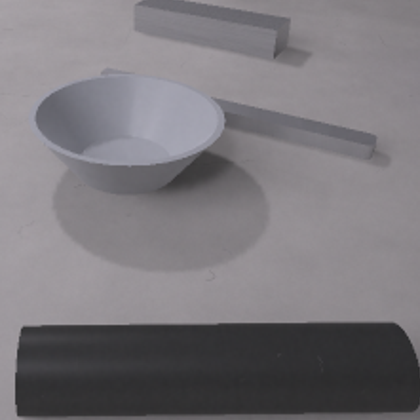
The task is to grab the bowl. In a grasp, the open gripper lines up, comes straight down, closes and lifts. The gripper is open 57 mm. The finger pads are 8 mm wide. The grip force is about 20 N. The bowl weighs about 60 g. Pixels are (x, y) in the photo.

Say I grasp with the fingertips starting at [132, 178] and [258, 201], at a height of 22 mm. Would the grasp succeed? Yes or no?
No
